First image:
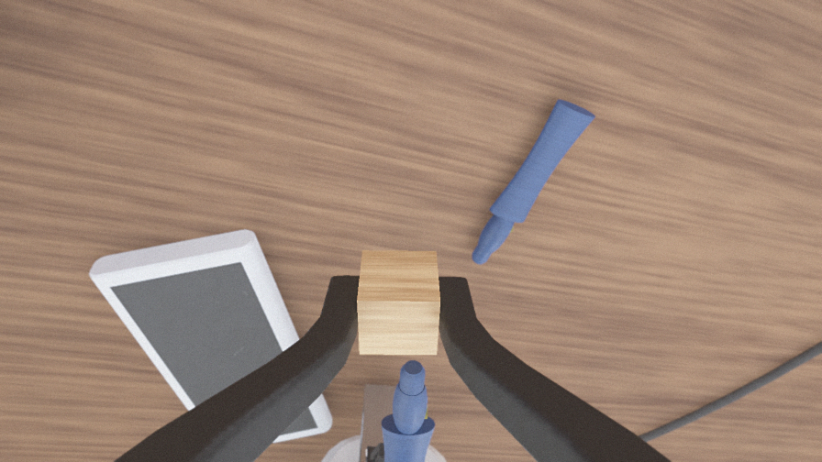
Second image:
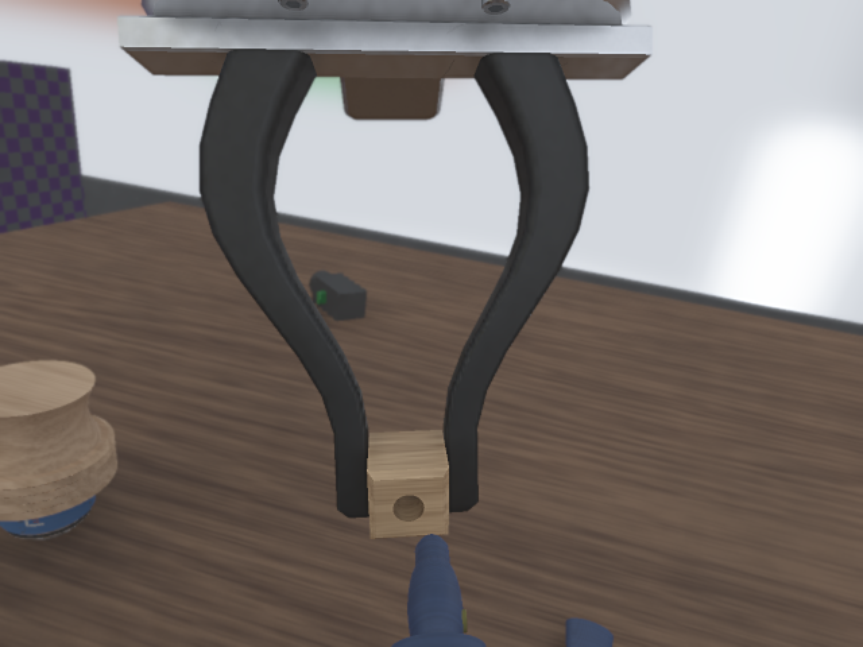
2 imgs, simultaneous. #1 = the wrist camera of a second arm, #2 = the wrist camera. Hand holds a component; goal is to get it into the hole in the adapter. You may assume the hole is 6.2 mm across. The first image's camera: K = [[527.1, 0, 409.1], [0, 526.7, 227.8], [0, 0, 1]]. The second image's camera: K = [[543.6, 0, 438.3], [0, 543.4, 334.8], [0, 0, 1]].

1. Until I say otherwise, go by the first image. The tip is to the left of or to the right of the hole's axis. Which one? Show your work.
Tip at x=413, y=367, hole at x=397, y=330
Gap along the axis ≈ 11.1 mm
Pushed straight in, it lands at x=414, y=332
Its miss has a component of 16.6 px to the right
Scale that way ≈ 4.57 px/mm
Offset = 16.6 / 4.57 = 3.6 mm
Answer: Right
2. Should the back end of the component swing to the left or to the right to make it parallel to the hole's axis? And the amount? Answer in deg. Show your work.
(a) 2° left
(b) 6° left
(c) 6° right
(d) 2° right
Tip at x=413, y=367
30 mm back along its center line: x=406, y=443
If it were straight, that would be at x=410, y=444
The difference has a component of 4.0 px to the left
At about 3.81 px/mm, that's 4.0 / 3.81 = 1.0 mm
Its back end leans asin(1.0 / 30) = 2° that way, so its tip points to the right
Answer: d
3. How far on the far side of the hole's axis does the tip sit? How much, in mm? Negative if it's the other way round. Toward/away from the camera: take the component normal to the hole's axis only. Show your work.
The first image: tip at x=413, y=367, hole at x=397, y=330
The second image: tip at x=431, y=543, hole at x=408, y=508
Let g be the gap along the axis, d the offset away from the first image's camera, and s the offset to the right in the first image
s ≈ 3.6 mm
In the first image it looks 8.3 mm out along the axis: 0.7 g - 0.71 d + 0.02 s = 8.3
In the second image it looks 6.2 mm out along the axis: 0.6 g + 0.8 d + 0.01 s = 6.2
Solving: g = 11.1 mm, d = -0.6 mm
Answer: -0.6
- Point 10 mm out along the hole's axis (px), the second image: x=410, y=543
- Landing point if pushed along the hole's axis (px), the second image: x=427, y=504
